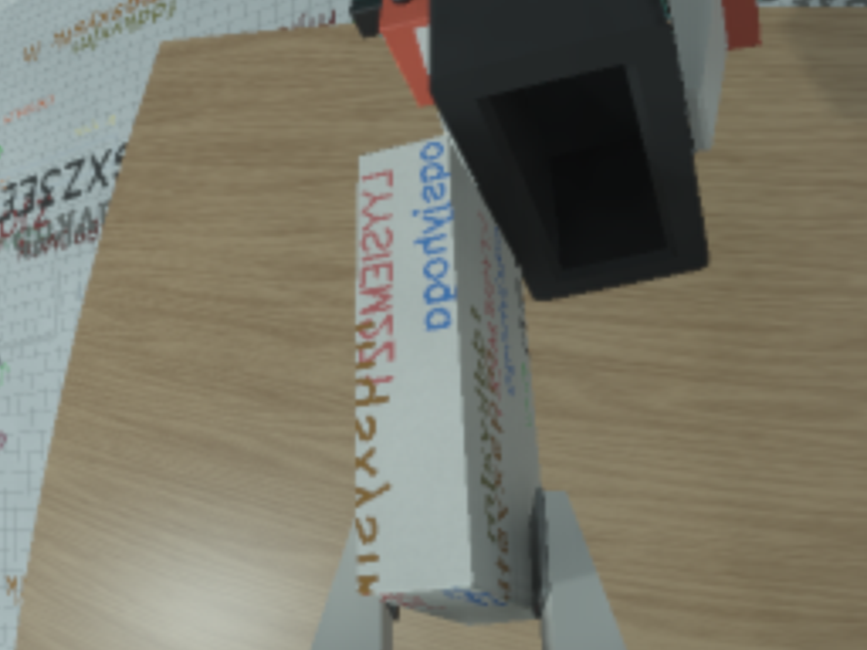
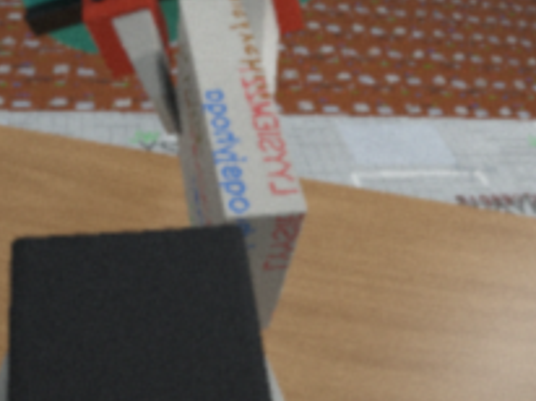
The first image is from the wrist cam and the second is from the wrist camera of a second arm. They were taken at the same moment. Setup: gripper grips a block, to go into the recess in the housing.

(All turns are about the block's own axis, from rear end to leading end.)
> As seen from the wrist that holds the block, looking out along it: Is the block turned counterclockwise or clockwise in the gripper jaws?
Counterclockwise

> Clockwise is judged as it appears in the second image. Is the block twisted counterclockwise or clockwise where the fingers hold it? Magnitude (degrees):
Clockwise, 17°

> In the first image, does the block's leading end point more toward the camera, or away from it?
Away

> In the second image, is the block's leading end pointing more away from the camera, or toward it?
Toward
